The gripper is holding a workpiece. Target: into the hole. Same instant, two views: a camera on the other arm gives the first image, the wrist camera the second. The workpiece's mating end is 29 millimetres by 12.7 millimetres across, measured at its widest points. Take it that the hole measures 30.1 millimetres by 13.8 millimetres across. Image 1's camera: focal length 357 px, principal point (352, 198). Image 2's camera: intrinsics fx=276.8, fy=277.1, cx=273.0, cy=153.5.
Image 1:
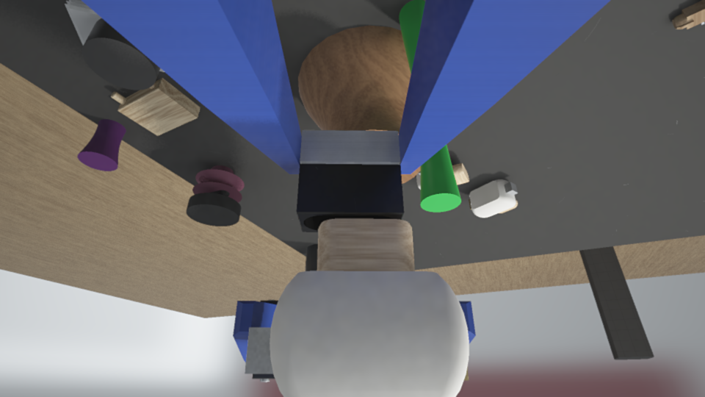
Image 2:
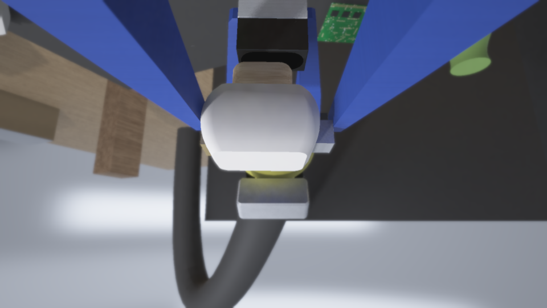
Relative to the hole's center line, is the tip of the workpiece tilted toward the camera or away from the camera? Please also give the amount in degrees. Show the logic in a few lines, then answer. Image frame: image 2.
If it were straight, the workpiece would be seen about 57° from end-on
It's seen about 52° from end-on
Its rear end leans 57 - 52 = 5° toward the camera, so its tip points away from the camera
Answer: away, 5°

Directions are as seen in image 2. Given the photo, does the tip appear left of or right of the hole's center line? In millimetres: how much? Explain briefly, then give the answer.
Tip at (262, 70), hole at (272, 61)
Gap along the axis ≈ 2.1 mm
Pushed straight in, it lands at (262, 66)
Its miss has a component of 9.5 px left
Scale that way ≈ 2.04 px/mm
Offset = 9.5 / 2.04 = 4.7 mm
Answer: left, 4.7 mm

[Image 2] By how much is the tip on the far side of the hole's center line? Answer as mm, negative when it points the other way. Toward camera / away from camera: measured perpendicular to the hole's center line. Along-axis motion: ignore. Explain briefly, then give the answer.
Image 2: tip at (262, 70), hole at (272, 61)
Image 1: tip at (365, 225), hole at (349, 223)
Let g be the gap along the axis, d the offset away from image 2's camera, and s the offset to the right in image 2
s ≈ -4.6 mm
In image 2 it looks 4.2 mm out along the axis: 0.82 g + 0.57 d + 0.01 s = 4.2
In image 1 it looks 0.4 mm out along the axis: 0.93 g - 0.37 d - 0.01 s = 0.4
Solving: g = 2.1 mm, d = 4.4 mm
Answer: 4.4
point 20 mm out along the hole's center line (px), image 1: (349, 285)
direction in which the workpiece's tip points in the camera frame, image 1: [0.00, -0.93, 0.37]
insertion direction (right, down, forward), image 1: [0.00, -0.90, 0.44]
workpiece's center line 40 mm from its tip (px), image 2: (260, 144)
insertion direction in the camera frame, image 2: [0.01, -0.96, 0.28]
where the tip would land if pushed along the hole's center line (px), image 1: (365, 218)

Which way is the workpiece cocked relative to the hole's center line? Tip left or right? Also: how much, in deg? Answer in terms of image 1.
0°
